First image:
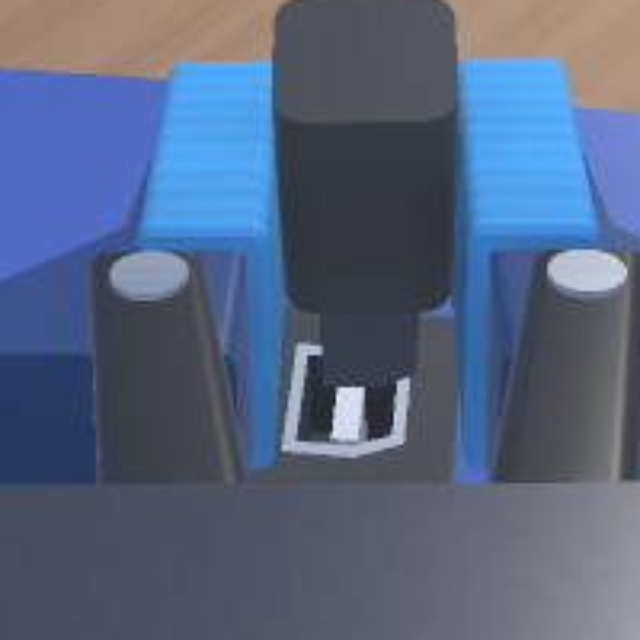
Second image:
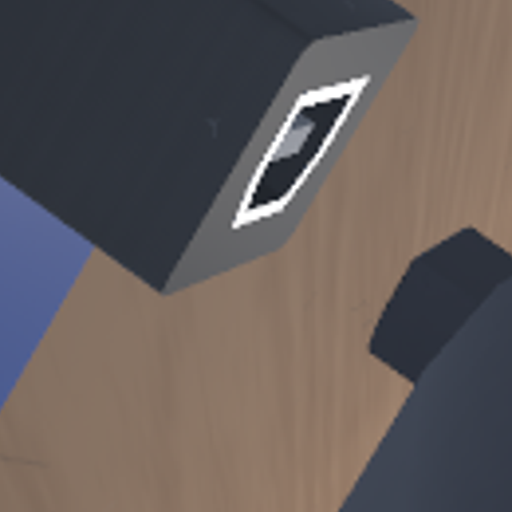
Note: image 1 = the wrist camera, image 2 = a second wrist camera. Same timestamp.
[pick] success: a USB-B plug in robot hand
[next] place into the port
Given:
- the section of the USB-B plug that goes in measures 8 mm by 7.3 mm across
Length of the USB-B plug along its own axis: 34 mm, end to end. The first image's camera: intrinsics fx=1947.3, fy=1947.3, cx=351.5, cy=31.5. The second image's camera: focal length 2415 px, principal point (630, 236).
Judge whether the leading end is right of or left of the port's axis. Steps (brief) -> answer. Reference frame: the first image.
Leading end at (370, 345), port at (348, 401)
Gap along the axis ≈ 10.8 mm
Pushed straight in, it lands at (370, 421)
Its miss has a component of 22.3 px right
Scale that way ≈ 12.12 px/mm
Offset = 22.3 / 12.12 = 1.8 mm
Final answer: Right

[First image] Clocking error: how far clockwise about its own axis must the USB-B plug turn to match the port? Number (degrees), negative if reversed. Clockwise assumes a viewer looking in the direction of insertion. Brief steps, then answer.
Across its leading end, its midline runs from (323, 345) to (417, 345)
Matched to the port, that would run from (324, 342) to (417, 349)
So it's rolled about 6° counterclockwise
Final answer: +6

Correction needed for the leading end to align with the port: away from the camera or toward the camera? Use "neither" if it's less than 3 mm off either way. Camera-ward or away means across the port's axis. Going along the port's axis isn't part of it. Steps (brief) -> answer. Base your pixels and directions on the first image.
The first image: leading end at (370, 345), port at (348, 401)
The second image: leading end at (412, 288), port at (295, 152)
Let g be the gap along the axis, d the offset away from the first image's camera, and s the offset to the right in the first image
s ≈ 1.8 mm
In the first image it looks 4.2 mm out along the axis: 0.55 g + 0.84 d - 0.01 s = 4.2
In the second image it looks 10.2 mm out along the axis: 0.97 g + 0.23 d + 0.11 s = 10.2
Solving: g = 10.8 mm, d = -2.0 mm
Final answer: neither

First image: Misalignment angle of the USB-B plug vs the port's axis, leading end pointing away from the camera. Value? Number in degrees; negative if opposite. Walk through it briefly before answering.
Leading end at (370, 345)
30 mm back along its center line: (365, 92)
If it were straight, that would be at (369, 87)
The difference has a component of 4.6 px toward the camera
At about 11.08 px/mm, that's 4.6 / 11.08 = 0.4 mm
Its back end leans asin(0.4 / 30) = 1° that way, so its leading end points away from the camera
Final answer: +1
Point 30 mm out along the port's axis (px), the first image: (343, 168)
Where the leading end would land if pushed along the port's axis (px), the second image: (267, 183)
